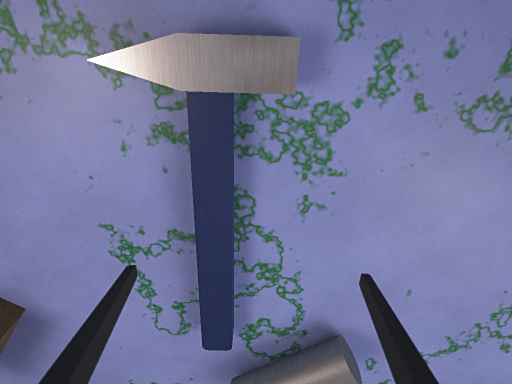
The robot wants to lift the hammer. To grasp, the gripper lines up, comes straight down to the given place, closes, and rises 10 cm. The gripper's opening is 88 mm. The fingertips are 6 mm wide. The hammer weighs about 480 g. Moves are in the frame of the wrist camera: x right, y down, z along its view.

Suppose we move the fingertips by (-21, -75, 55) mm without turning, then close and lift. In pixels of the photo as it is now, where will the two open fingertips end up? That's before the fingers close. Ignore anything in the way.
(135, 113) and (291, 119)

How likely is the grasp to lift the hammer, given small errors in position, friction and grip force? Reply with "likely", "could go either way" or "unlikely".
likely

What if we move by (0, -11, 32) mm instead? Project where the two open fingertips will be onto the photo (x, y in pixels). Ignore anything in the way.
(160, 231) and (339, 238)

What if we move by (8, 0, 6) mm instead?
(162, 267) and (375, 274)
